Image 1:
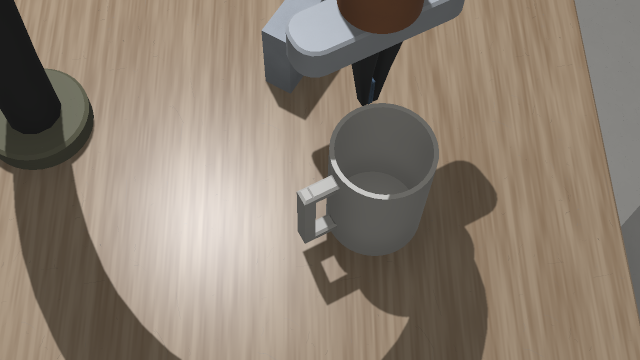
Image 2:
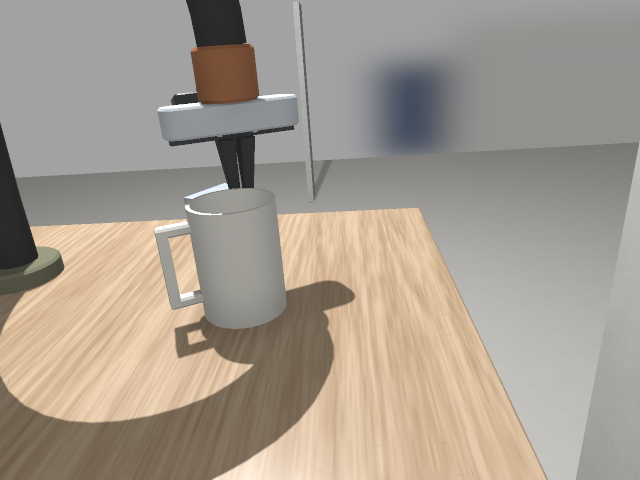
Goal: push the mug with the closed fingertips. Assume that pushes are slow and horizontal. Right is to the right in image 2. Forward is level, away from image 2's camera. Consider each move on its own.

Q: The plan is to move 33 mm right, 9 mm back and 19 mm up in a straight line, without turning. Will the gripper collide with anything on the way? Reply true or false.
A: false

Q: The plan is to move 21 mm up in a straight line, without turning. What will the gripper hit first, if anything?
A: Nothing

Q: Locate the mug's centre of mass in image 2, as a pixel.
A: (233, 264)

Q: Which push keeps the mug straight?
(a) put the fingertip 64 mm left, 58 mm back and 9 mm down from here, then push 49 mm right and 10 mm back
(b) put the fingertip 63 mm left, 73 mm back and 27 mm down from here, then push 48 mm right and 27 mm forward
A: (a)

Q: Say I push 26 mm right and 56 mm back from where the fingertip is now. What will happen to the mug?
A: It slides, and turns clockwise by about 35° (seen from above).

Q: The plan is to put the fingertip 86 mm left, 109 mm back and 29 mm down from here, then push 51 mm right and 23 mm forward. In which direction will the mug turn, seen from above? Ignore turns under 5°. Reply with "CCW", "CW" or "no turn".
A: no turn

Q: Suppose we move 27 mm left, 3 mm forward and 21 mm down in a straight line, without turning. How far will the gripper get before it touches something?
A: All the way
